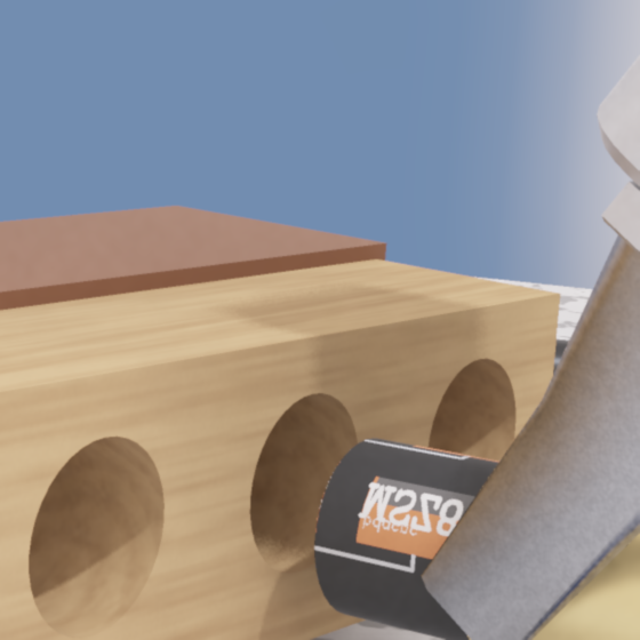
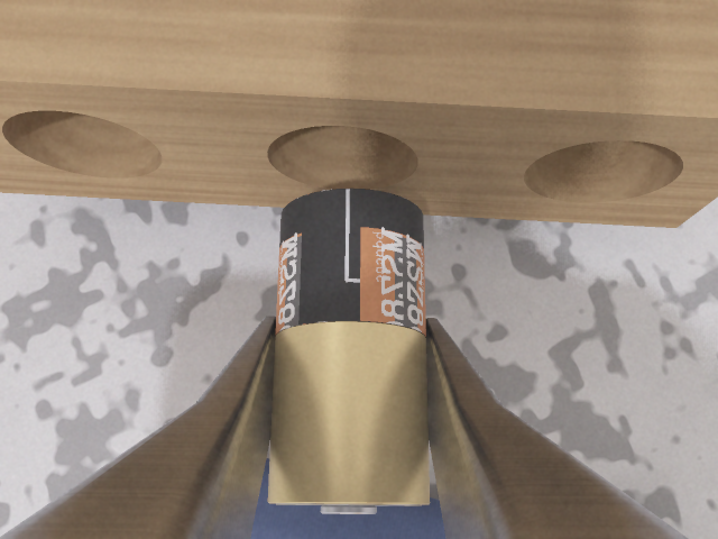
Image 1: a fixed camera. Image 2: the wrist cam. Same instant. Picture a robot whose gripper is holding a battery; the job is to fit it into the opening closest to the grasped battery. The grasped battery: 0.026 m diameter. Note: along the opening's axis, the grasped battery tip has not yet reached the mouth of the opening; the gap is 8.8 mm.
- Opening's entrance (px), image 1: [305, 483]
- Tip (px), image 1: [361, 525]
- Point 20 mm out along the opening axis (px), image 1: [420, 514]
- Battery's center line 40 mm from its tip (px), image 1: [616, 581]
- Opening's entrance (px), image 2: [342, 161]
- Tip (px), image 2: [352, 217]
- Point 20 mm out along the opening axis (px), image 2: [336, 267]
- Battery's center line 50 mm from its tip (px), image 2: [348, 505]
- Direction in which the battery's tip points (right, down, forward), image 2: [0.01, -0.95, 0.32]
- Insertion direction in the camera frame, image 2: [0.05, -0.96, 0.28]
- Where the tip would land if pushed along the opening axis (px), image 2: [354, 172]
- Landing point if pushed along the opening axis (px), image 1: [312, 511]
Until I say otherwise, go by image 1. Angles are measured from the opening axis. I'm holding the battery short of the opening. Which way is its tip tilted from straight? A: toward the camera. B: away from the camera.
A
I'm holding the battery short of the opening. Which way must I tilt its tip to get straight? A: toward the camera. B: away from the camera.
B
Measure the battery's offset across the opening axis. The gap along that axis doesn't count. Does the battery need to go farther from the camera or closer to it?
Closer to the camera, by 3.6 mm.
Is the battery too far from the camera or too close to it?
Too far from the camera, by 3.6 mm.
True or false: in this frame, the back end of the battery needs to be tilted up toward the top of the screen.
False
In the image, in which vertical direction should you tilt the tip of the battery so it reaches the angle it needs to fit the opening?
Up
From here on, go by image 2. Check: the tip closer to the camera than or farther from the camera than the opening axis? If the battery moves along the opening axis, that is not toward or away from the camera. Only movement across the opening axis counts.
Farther
